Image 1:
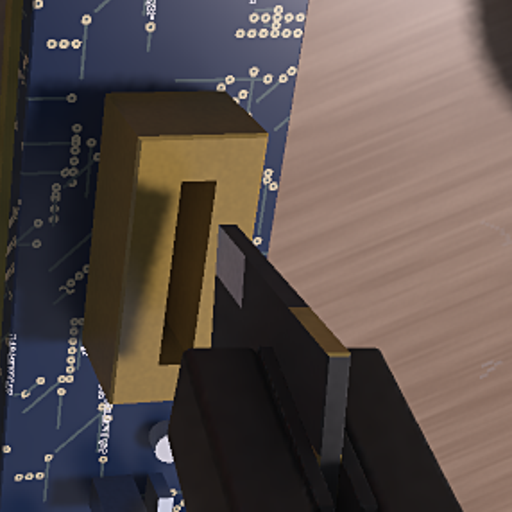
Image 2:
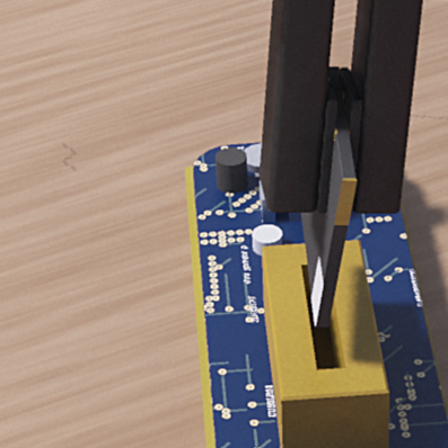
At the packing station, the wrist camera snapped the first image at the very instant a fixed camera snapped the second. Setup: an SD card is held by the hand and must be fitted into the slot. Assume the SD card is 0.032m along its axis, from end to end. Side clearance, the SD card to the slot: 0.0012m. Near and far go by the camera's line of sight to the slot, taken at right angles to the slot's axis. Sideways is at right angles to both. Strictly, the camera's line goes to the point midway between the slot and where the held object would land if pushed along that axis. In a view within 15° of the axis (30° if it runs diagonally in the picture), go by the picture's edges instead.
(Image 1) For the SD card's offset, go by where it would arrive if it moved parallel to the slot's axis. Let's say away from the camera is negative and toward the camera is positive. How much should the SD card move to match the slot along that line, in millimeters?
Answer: +1.3 mm

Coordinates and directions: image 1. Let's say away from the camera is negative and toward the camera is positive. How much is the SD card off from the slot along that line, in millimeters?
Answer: -1.3 mm
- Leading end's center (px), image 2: (314, 269)
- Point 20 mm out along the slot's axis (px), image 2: (321, 213)

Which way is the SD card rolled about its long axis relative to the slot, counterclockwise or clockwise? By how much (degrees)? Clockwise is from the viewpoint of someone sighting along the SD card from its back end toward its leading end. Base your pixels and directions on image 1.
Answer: 0 deg
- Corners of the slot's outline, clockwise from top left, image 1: (181, 181), (216, 180), (191, 363), (158, 365)
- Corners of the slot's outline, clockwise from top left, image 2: (300, 264), (328, 262), (345, 368), (316, 370)
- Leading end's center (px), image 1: (220, 321)
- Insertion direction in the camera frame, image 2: [0.01, 0.81, 0.59]
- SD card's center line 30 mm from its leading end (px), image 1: (319, 469)
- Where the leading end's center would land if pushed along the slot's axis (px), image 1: (194, 281)
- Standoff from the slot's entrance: 8.5 mm
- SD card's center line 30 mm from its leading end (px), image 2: (339, 130)

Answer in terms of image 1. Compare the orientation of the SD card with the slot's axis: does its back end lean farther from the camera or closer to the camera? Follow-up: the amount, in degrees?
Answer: Closer, 12 deg

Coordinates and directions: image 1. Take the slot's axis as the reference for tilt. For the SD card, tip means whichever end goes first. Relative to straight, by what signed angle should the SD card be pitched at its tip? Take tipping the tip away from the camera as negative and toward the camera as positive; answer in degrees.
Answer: +12°
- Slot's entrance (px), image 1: (186, 276)
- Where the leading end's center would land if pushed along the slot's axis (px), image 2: (315, 311)
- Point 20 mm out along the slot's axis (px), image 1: (253, 378)
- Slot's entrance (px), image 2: (322, 314)
